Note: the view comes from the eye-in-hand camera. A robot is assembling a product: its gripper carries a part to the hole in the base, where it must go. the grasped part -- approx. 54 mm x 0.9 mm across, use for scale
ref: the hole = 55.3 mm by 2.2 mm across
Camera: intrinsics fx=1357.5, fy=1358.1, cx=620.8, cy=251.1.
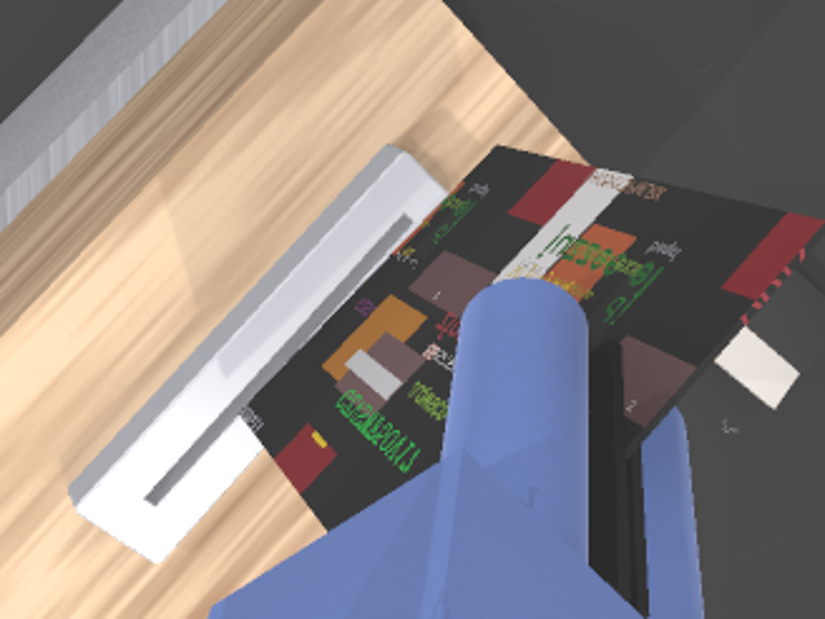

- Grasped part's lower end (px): (372, 276)
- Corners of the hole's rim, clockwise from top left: (404, 214), (413, 223), (156, 505), (145, 497)
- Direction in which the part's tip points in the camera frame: [-0.44, -0.15, 0.88]
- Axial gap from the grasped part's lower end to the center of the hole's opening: 5 mm
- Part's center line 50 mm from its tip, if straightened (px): (524, 391)
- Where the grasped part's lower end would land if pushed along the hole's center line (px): (361, 268)
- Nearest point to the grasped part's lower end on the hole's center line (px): (292, 367)
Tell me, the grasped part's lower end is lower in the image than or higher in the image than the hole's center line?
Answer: Higher
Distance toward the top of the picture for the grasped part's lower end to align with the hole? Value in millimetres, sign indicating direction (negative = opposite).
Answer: -12
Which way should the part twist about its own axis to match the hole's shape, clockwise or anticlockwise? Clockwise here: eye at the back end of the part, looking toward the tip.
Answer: Anticlockwise
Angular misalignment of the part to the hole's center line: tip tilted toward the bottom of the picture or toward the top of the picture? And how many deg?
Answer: Down, 6°
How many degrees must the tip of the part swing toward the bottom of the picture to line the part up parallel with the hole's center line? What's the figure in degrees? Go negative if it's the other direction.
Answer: -6
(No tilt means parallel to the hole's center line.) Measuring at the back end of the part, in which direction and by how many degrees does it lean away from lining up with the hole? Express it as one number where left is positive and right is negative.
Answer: +4°
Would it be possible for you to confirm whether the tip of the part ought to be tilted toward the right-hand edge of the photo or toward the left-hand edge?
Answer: It ought to be tilted toward the left-hand edge.
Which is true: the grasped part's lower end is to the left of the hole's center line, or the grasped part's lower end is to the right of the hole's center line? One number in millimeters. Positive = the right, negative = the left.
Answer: 13
